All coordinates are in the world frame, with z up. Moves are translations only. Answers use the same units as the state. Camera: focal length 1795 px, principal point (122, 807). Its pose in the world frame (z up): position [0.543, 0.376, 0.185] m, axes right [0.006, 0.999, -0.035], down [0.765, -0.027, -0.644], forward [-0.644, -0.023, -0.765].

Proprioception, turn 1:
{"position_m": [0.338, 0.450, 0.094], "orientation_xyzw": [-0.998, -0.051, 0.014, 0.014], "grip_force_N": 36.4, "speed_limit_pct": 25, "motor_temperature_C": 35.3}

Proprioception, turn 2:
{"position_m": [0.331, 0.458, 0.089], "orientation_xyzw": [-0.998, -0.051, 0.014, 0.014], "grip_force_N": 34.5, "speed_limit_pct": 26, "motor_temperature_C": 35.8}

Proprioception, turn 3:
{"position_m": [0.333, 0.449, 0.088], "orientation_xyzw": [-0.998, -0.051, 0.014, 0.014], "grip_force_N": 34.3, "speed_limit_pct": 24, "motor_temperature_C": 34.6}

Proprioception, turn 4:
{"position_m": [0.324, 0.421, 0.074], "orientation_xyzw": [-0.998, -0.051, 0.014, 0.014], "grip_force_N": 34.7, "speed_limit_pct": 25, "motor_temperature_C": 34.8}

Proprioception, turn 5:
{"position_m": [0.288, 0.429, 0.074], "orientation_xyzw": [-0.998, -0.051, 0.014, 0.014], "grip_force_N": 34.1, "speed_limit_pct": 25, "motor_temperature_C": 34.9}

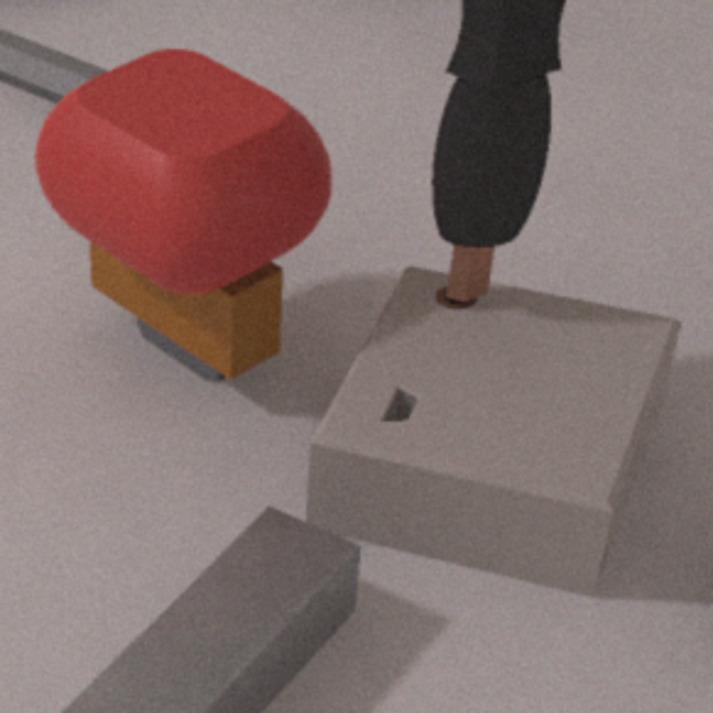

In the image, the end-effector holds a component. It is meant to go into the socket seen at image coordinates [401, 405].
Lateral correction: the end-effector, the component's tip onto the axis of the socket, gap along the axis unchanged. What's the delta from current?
[0.026, -0.013, 0.000]
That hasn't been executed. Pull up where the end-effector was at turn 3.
[0.333, 0.449, 0.088]
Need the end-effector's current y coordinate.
0.429 m
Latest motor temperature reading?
34.9 C
